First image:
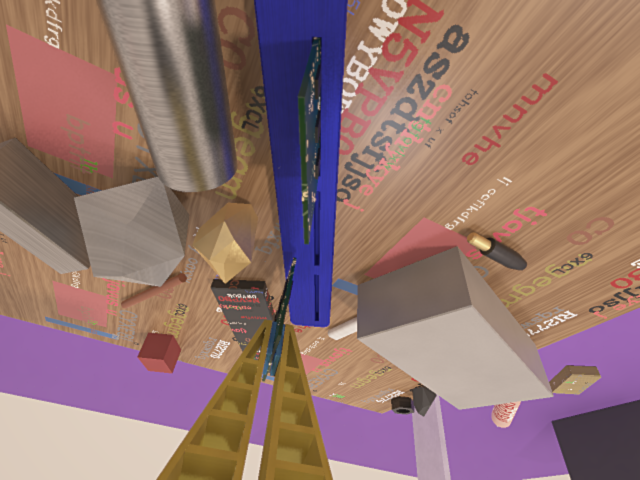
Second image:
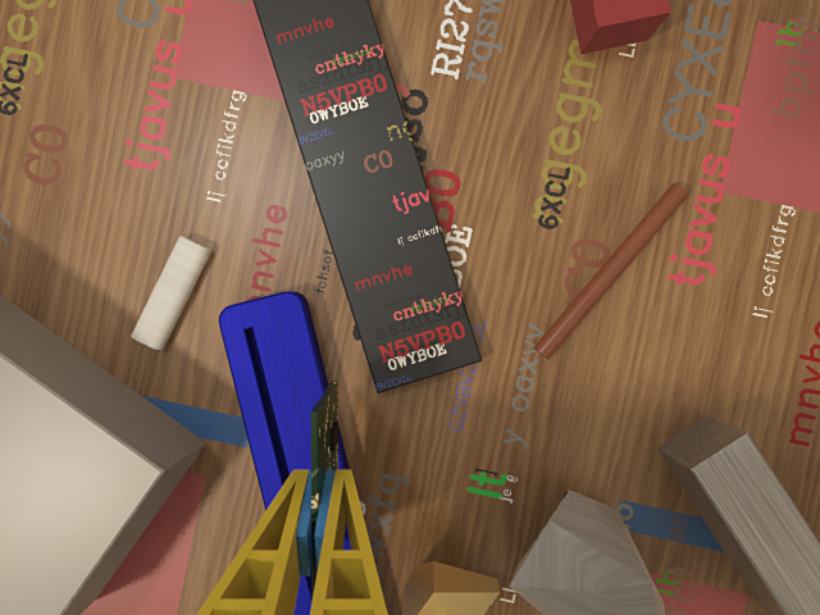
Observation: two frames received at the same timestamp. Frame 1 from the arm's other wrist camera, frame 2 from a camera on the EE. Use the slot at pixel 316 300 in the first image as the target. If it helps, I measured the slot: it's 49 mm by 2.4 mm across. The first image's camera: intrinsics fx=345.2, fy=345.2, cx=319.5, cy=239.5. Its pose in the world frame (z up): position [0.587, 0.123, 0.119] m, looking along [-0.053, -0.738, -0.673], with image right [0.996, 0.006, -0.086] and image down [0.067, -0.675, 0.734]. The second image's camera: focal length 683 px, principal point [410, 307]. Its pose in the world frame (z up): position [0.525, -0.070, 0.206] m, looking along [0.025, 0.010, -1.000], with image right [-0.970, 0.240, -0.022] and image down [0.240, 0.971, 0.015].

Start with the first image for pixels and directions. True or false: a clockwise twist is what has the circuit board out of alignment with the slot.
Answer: True

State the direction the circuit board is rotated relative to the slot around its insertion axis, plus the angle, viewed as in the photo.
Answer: clockwise, 14°

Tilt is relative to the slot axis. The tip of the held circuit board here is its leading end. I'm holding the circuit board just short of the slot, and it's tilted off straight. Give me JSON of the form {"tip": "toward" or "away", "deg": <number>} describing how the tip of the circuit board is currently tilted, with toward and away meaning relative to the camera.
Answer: {"tip": "away", "deg": 2}

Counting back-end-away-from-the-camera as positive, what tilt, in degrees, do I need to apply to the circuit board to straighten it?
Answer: 2 degrees

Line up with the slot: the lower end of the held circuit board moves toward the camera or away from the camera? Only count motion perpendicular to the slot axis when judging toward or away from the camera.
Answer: away
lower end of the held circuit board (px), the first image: [286, 285]
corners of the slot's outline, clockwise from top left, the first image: [314, 274], [319, 275], [318, 321], [315, 321]
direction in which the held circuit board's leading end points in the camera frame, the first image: [0.10, -0.70, 0.70]
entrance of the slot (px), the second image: [268, 410]
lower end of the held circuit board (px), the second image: [335, 464]
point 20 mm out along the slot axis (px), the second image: [251, 422]
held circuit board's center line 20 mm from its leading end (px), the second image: [327, 486]
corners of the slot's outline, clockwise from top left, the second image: [244, 329], [252, 327], [293, 490], [284, 492]
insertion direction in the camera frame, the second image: [0.02, -0.02, 1.00]
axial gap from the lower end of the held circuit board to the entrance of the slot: 4.5 mm
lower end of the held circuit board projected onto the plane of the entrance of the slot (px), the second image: [337, 460]
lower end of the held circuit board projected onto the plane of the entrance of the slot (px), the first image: [287, 278]

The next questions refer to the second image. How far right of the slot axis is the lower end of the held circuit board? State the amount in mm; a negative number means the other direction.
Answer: 20.2

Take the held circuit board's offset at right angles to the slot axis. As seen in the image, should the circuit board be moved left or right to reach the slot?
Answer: Left

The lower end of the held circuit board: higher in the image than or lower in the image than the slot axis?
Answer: lower
